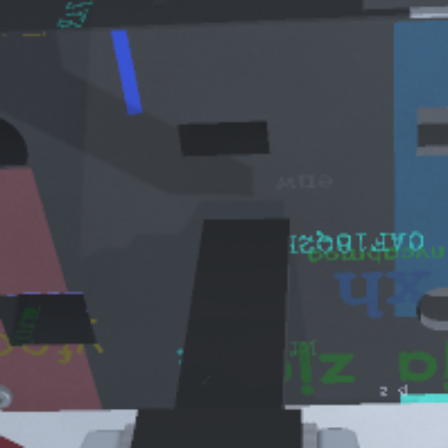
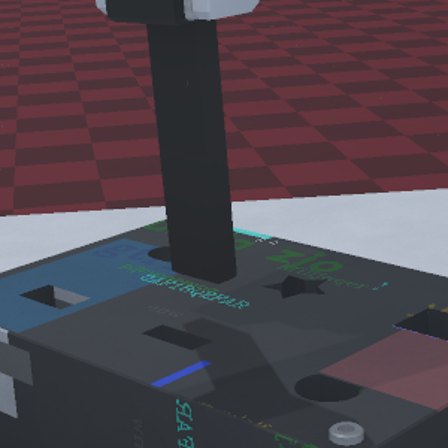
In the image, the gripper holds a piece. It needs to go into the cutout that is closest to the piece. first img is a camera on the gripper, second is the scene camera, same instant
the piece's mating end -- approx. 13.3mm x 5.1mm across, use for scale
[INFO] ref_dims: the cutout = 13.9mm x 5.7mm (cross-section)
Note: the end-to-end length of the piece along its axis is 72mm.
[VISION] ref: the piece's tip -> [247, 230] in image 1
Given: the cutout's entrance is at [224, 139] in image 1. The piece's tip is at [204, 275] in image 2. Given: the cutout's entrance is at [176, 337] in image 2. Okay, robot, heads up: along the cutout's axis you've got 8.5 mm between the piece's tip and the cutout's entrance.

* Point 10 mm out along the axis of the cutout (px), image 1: [217, 173]
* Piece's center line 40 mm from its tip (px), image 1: [231, 404]
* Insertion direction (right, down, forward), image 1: [0.02, -0.70, 0.72]
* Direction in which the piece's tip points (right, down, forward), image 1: [-0.01, -0.68, 0.74]
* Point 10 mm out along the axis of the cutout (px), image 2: [173, 287]
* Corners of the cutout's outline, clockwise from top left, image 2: [141, 333], [162, 324], [213, 341], [191, 350]
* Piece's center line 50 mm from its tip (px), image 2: [179, 14]
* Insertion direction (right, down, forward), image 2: [0.04, 0.93, 0.37]
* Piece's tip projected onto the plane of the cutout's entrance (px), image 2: [206, 316]
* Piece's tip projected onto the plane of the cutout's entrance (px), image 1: [252, 200]
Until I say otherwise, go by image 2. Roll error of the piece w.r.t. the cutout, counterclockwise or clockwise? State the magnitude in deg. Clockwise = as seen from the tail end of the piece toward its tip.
Clockwise, 3°
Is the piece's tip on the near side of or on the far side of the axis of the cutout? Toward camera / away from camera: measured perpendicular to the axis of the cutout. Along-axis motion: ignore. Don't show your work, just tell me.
Far side
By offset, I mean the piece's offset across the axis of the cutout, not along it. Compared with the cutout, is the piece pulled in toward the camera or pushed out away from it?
Pushed out
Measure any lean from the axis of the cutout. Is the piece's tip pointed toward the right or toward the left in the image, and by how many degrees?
Toward the right, 2°
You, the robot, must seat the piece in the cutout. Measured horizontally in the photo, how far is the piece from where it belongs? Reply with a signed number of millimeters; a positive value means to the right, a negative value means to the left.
+6.0 mm
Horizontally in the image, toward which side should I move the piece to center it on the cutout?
The left.
